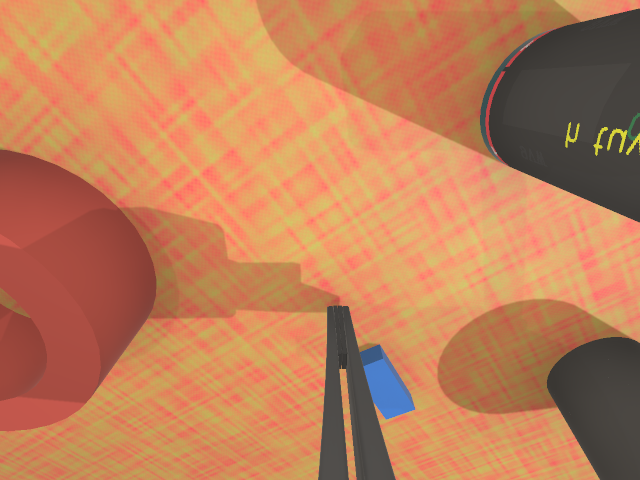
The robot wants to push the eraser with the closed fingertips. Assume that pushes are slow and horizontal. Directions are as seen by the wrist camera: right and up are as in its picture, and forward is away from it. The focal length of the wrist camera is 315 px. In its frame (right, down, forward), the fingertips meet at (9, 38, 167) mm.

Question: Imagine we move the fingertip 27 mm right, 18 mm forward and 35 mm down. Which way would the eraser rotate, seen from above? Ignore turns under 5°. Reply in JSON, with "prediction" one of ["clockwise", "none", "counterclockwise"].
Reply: {"prediction": "clockwise"}

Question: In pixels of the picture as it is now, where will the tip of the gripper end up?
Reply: (381, 365)
